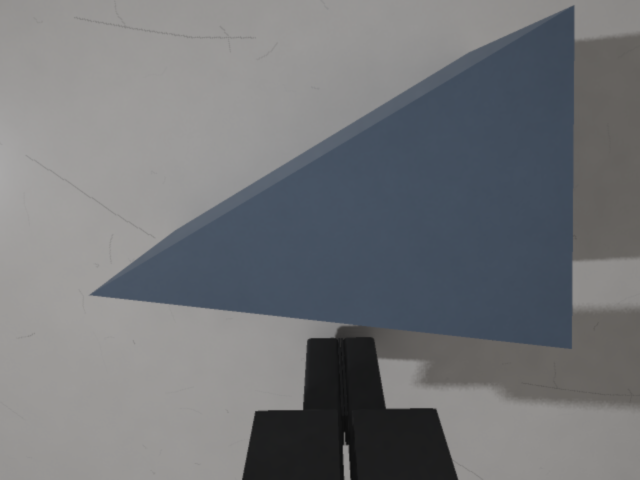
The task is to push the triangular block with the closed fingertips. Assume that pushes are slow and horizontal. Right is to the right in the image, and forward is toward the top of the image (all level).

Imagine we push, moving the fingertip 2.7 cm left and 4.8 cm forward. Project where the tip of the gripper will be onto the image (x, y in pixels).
[251, 210]

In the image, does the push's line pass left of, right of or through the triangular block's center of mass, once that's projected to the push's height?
Left of it

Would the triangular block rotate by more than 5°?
Yes.

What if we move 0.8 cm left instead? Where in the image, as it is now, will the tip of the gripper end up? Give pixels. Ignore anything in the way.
[316, 351]
